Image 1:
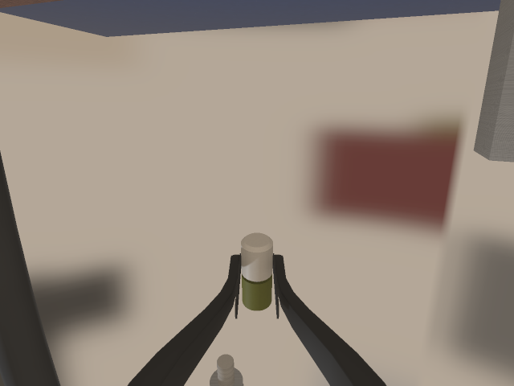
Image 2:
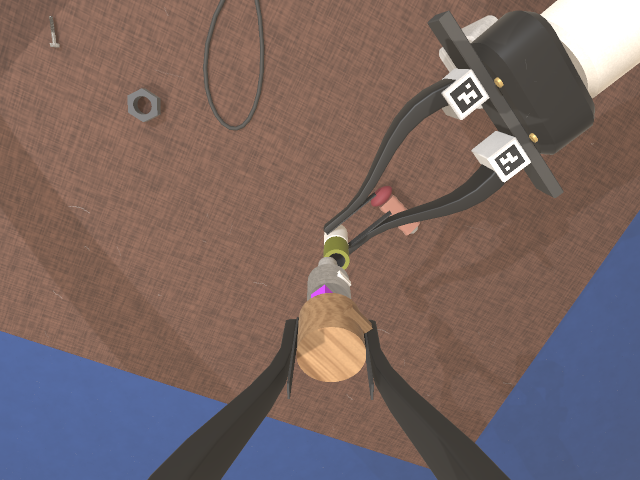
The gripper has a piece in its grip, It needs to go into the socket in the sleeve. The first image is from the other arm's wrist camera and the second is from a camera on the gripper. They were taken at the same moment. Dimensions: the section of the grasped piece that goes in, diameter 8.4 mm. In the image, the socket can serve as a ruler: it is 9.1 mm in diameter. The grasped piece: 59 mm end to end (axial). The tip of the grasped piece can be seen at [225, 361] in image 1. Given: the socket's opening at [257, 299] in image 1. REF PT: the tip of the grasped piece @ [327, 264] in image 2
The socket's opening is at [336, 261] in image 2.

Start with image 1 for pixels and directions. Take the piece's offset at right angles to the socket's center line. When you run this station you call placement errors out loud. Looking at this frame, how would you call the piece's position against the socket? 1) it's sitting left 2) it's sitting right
1

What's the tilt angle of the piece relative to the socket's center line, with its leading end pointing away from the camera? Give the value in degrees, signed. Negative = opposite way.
+2.1

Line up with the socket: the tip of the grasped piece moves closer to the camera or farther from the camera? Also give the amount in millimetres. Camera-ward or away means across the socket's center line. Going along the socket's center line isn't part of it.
farther, 6 mm

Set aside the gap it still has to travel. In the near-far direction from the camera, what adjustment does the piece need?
Move it farther from the camera.
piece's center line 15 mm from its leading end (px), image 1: [226, 381]
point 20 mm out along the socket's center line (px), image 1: [257, 330]
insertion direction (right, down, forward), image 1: [0.00, -0.89, -0.45]
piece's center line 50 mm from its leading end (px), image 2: [330, 337]
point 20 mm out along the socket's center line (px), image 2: [336, 281]
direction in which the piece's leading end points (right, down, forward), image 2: [0.00, -0.43, 0.90]
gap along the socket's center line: 33 mm
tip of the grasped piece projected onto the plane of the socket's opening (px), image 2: [328, 232]
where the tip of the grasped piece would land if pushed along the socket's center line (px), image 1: [222, 312]
